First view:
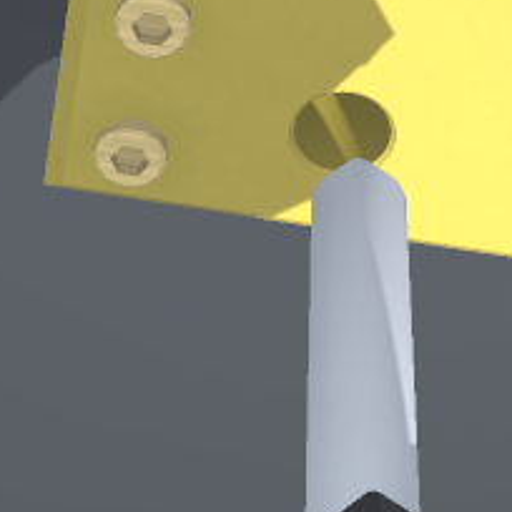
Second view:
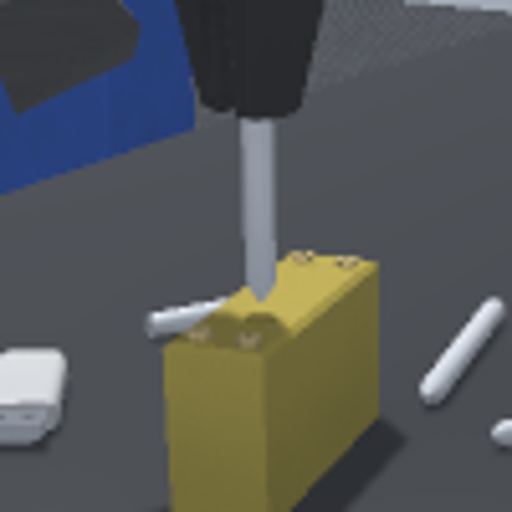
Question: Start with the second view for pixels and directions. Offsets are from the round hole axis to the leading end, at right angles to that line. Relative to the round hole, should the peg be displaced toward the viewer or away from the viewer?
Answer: Toward the viewer
